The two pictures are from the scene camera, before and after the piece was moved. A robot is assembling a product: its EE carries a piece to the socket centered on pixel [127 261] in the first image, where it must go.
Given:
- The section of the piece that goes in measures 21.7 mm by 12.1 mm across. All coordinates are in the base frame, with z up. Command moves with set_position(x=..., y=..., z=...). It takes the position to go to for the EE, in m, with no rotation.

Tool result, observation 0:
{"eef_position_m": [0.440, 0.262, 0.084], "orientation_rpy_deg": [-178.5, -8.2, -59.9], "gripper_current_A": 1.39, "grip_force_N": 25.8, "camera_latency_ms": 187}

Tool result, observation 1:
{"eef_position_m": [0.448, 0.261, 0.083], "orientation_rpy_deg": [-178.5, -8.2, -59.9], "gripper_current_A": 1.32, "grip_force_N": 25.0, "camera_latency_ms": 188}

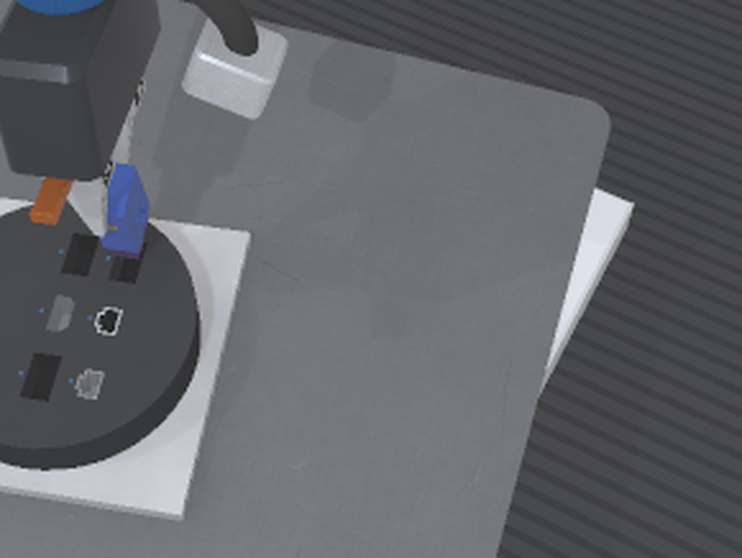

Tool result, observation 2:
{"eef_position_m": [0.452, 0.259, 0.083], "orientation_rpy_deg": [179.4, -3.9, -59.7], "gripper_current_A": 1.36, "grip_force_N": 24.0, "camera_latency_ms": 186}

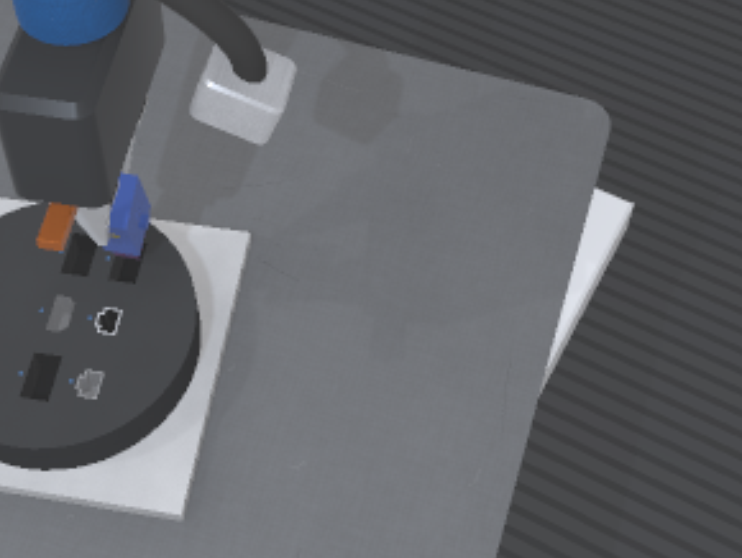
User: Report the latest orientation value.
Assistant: [179.4, -3.9, -59.7]

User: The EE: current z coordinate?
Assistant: 0.083

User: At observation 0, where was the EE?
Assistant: [0.440, 0.262, 0.084]

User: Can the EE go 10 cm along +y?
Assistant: set_position(x=0.452, y=0.359, z=0.083)
